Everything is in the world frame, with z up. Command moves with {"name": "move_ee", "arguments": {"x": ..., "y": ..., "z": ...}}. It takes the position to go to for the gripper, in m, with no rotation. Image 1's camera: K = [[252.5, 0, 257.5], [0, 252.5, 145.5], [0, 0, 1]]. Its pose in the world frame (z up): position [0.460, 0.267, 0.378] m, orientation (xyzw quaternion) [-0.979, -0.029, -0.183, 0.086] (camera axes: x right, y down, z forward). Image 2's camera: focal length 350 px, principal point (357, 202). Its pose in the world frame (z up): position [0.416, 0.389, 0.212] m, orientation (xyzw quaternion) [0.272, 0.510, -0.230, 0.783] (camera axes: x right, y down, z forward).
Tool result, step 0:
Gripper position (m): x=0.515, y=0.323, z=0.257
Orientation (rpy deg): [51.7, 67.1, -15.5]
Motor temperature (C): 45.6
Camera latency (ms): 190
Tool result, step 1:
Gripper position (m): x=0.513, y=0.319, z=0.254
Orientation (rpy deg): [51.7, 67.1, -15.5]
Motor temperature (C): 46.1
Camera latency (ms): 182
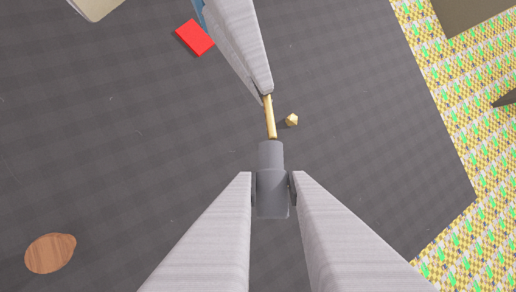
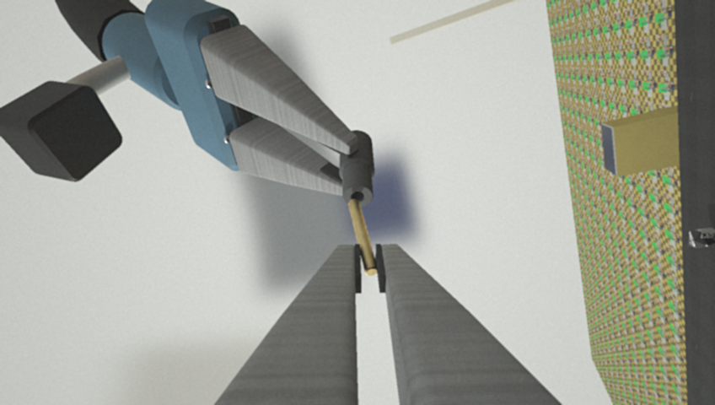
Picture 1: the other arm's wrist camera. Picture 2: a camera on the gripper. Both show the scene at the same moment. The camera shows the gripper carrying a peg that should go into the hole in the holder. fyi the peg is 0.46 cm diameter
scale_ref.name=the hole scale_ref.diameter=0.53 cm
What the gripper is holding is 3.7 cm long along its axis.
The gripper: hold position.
{"name": "move_ee", "arguments": {"x": 0.513, "y": 0.319, "z": 0.254}}

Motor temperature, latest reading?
46.1 C
